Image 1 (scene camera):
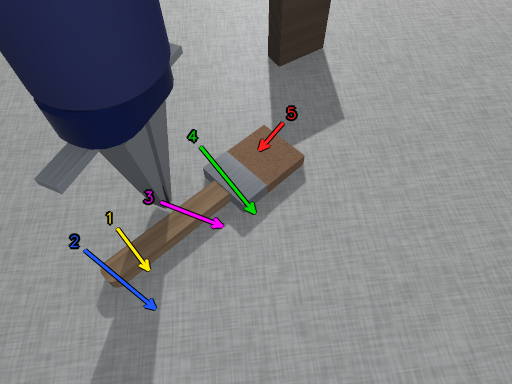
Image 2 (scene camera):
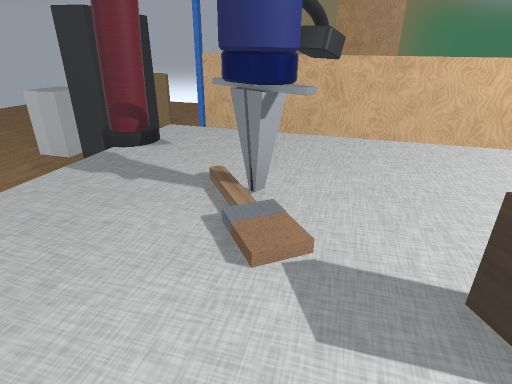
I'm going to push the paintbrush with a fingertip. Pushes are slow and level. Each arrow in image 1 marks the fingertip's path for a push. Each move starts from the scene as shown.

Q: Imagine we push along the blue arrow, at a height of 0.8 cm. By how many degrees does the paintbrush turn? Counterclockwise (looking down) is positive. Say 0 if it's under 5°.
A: 24

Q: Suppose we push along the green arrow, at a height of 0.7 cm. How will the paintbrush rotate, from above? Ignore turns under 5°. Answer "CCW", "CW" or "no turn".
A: CW
